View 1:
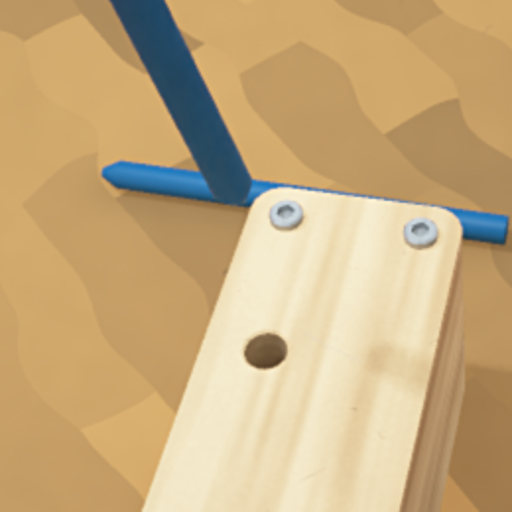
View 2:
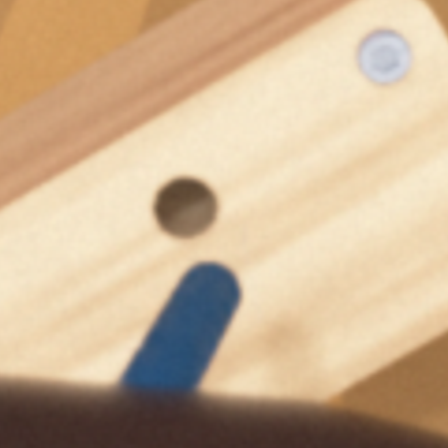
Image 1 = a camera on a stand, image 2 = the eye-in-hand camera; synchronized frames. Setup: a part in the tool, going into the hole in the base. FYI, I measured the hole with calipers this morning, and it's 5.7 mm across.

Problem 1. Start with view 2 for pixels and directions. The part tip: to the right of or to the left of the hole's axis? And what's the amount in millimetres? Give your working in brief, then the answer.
Leading end at (215, 282), hole at (185, 209)
Gap along the axis ≈ 27.2 mm
Pushed straight in, it lands at (201, 188)
Its miss has a component of 18.3 px to the right
Scale that way ≈ 11.33 px/mm
Offset = 18.3 / 11.33 = 1.6 mm
Answer: right, 1.6 mm
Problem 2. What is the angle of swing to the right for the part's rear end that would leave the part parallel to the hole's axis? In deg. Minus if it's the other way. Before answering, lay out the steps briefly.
Leading end at (215, 282)
20 mm back along its center line: (175, 353)
If it were straight, that would be at (228, 371)
The difference has a component of 49.5 px to the left
At about 14.4 px/mm, that's 49.5 / 14.4 = 3.4 mm
Its rear end leans asin(3.4 / 20) = 10° that way, so its leading end points to the right
Answer: 10
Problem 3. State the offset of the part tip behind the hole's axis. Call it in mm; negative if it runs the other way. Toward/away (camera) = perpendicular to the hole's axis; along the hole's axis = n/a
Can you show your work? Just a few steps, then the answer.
View 2: leading end at (215, 282), hole at (185, 209)
View 1: leading end at (239, 199), hole at (265, 349)
Let g be the gap along the axis, d the offset away from view 2's camera, and s the offset to the right in view 2
s ≈ 1.6 mm
In view 2 it looks 5.9 mm out along the axis: 0.28 g + 0.96 d - 0.01 s = 5.9
In view 1 it looks 17.8 mm out along the axis: 0.58 g - 0.6 d + 0.55 s = 17.8
Solving: g = 27.3 mm, d = -1.8 mm
Answer: -1.8
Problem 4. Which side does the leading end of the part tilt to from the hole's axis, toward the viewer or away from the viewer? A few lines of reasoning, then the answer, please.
Leading end at (215, 282)
20 mm back along its center line: (175, 353)
If it were straight, that would be at (228, 371)
The difference has a component of 22.7 px toward the viewer
At about 13.67 px/mm, that's 22.7 / 13.67 = 1.7 mm
Its rear end leans asin(1.7 / 20) = 5° that way, so its leading end points away from the viewer
Answer: away
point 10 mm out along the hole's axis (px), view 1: (257, 303)
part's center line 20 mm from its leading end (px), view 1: (186, 96)
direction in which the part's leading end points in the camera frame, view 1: [0.20, 0.64, 0.74]
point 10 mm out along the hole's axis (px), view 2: (189, 242)
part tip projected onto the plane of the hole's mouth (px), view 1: (263, 334)
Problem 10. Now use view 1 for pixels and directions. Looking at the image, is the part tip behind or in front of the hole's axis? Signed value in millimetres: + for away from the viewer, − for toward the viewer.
2.4
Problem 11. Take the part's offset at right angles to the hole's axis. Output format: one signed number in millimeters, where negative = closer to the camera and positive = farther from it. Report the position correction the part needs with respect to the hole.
-2.4
